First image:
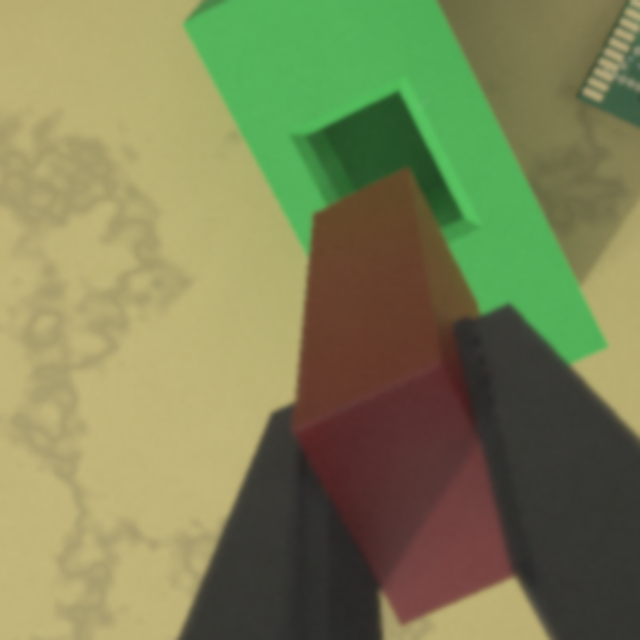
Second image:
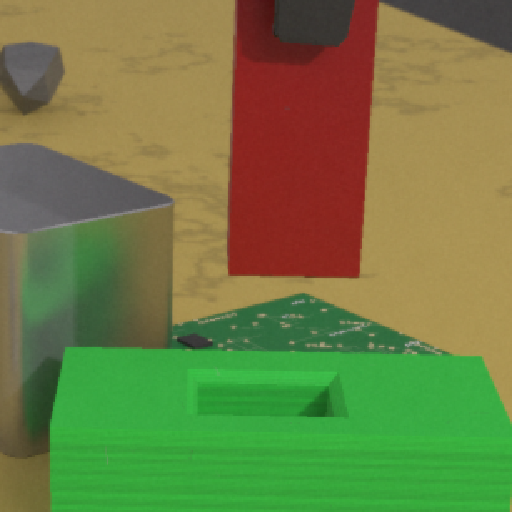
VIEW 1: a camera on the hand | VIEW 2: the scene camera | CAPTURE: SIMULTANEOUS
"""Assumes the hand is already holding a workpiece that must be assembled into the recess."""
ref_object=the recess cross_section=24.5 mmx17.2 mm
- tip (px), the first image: (395, 256)
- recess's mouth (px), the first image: (385, 180)
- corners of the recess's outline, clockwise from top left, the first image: (304, 138), (399, 92), (466, 221), (372, 266)
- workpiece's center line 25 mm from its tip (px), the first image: (403, 330)
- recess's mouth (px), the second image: (265, 392)
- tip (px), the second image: (291, 263)
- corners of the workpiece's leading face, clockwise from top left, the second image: (226, 248), (351, 251), (359, 278), (228, 276)
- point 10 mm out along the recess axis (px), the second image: (267, 341)
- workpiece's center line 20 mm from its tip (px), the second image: (296, 152)
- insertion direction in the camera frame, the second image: [0.00, 0.92, 0.39]
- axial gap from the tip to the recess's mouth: 25.2 mm
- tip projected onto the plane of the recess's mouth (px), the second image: (284, 395)
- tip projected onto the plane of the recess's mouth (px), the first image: (389, 201)
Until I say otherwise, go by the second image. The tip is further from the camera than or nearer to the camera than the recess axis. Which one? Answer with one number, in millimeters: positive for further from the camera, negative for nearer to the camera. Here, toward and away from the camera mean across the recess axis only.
-0.8
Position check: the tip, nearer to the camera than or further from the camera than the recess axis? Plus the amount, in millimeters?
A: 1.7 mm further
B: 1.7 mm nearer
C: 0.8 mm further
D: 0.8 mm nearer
D
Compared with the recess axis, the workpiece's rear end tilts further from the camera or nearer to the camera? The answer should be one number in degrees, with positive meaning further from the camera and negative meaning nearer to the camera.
0
